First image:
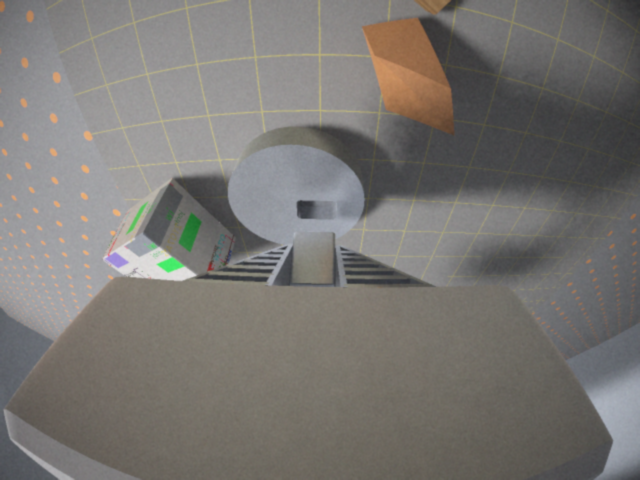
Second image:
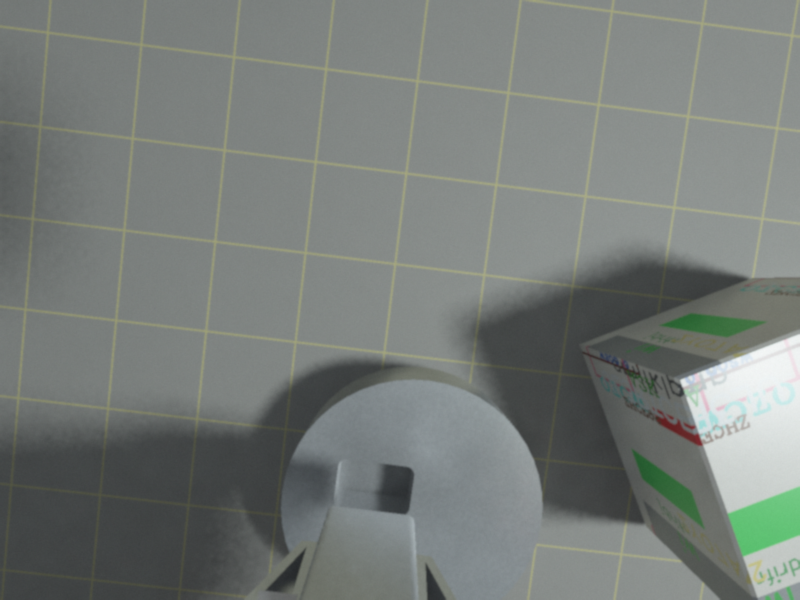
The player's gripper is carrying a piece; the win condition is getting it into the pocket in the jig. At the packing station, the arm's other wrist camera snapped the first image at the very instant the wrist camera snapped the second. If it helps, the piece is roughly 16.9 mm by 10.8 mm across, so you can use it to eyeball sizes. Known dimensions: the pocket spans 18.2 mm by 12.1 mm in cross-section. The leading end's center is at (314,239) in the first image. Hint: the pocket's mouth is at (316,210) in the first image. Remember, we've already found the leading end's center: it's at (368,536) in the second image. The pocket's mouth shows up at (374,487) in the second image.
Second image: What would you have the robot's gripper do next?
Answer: It's lined up and straight, so slide it straight in.
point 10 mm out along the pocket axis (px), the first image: (315,226)
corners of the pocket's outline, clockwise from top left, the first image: (296,200), (336,201), (335,219), (297,218)
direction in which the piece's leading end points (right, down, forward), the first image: [0.03, -0.77, 0.64]
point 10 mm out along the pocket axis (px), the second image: (371,510)
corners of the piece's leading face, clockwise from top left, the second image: (328,504), (415,514), (408,568), (321,557)
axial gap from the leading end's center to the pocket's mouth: 18.0 mm
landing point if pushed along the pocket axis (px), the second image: (373,489)
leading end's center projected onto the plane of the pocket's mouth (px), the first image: (316,209)
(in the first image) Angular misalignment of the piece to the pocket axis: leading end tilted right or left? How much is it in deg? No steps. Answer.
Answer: 0.7 degrees left
